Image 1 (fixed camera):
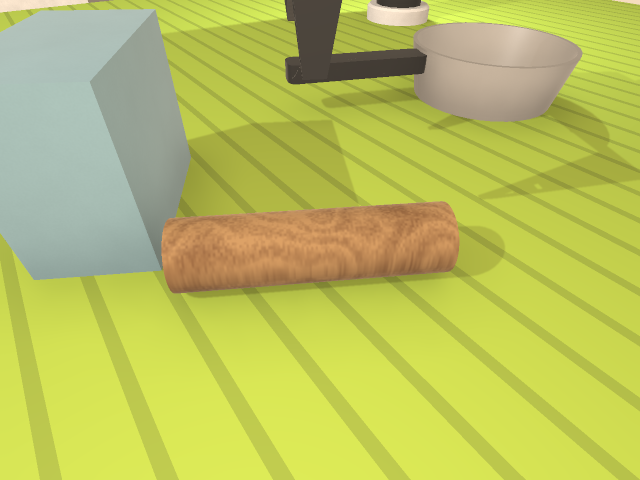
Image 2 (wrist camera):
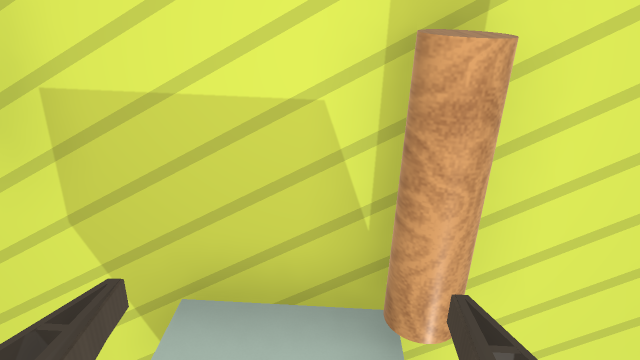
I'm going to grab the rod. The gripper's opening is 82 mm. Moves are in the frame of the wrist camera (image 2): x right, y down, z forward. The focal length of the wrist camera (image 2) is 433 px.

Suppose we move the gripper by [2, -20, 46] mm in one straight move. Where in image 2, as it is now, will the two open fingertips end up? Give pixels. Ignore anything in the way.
[189, 204] and [415, 214]

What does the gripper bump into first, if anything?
Nothing
